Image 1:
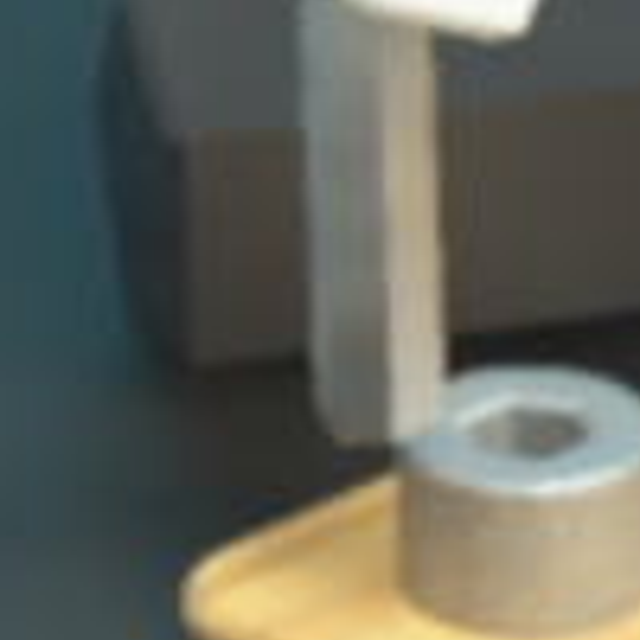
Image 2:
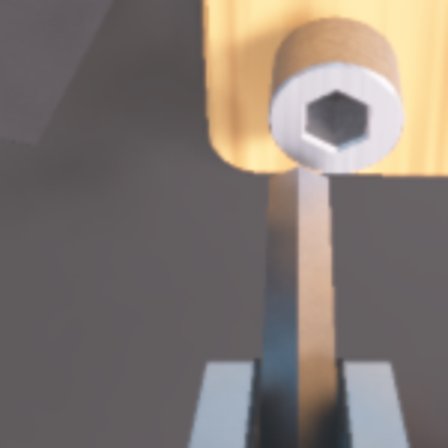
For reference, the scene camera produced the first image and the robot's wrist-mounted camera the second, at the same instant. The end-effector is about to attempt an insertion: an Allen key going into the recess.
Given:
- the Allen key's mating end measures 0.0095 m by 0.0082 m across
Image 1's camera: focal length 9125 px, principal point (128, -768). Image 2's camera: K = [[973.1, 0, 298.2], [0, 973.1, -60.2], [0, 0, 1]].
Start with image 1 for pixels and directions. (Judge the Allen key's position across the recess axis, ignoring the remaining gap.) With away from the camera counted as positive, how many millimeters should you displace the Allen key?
2.9 mm

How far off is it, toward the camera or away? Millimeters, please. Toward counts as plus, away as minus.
+2.9 mm

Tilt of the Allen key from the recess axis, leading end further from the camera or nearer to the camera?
further

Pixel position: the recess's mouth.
(526, 426)

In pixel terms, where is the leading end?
(380, 416)

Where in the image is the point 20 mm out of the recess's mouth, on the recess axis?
(524, 176)

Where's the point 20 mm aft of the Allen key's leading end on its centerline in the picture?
(370, 171)

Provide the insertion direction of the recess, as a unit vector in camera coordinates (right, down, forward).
[0.02, 0.94, 0.34]

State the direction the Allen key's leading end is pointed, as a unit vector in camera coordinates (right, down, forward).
[0.04, 0.92, 0.39]

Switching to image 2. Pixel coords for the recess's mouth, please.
(336, 121)

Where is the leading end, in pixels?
(298, 187)

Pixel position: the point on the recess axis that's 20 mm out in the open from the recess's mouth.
(337, 224)

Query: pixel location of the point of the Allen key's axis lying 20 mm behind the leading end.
(298, 303)

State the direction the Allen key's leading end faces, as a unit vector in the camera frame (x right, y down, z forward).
[0.00, -0.49, 0.87]

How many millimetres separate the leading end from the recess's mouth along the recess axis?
2.5 mm

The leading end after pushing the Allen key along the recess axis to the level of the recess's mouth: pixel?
(299, 176)

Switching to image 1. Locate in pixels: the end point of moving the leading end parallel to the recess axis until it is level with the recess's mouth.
(380, 446)
